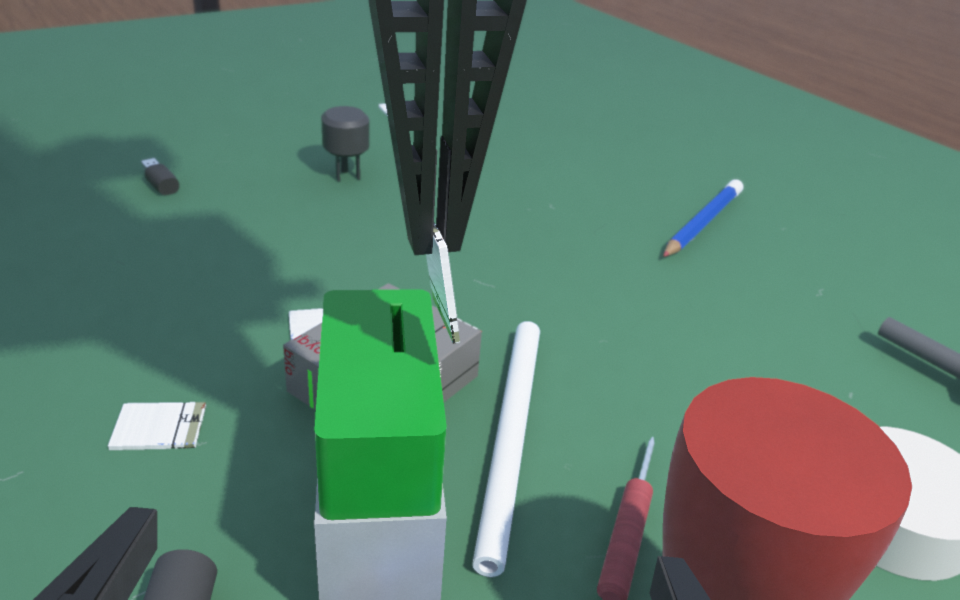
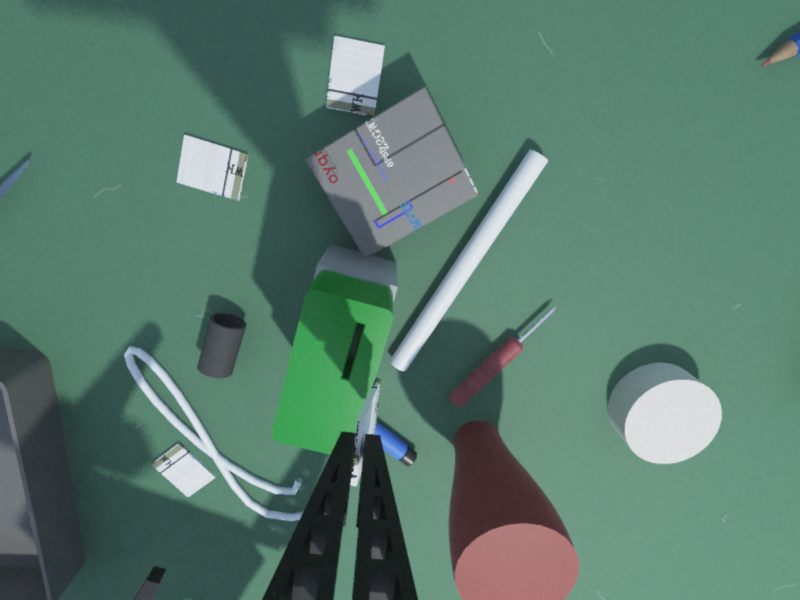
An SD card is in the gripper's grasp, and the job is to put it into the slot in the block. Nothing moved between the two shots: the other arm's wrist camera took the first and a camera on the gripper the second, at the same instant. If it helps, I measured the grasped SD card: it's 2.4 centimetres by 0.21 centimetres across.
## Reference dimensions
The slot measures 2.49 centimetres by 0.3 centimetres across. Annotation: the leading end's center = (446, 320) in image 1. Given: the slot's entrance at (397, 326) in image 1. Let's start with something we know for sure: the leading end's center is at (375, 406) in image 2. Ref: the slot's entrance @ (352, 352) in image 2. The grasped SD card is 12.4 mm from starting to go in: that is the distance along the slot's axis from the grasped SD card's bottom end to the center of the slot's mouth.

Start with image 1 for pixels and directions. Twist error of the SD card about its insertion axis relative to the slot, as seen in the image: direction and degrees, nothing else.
counterclockwise 9.6°

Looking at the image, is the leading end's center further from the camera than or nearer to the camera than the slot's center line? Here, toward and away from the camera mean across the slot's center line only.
Nearer

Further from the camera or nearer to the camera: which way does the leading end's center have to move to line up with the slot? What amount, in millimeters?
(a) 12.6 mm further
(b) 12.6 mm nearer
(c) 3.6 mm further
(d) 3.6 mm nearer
a

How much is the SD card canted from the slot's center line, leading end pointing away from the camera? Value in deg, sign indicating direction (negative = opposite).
0.7

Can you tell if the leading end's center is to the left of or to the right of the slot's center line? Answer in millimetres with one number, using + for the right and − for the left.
14.6

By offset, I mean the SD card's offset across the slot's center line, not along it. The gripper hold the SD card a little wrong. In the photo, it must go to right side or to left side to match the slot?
Left side
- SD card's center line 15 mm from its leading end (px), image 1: (439, 277)
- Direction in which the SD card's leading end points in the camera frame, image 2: [0.14, -0.26, 0.96]
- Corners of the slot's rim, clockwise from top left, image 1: (391, 304), (400, 304), (403, 351), (393, 351)
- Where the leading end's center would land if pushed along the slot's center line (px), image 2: (376, 390)
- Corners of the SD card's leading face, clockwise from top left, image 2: (376, 377), (381, 378), (374, 434), (369, 433)
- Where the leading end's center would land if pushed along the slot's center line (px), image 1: (444, 353)

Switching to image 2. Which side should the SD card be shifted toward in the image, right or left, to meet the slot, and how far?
Left, 11.1 mm

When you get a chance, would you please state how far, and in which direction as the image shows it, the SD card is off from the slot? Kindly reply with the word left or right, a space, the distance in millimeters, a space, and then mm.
right 11.1 mm
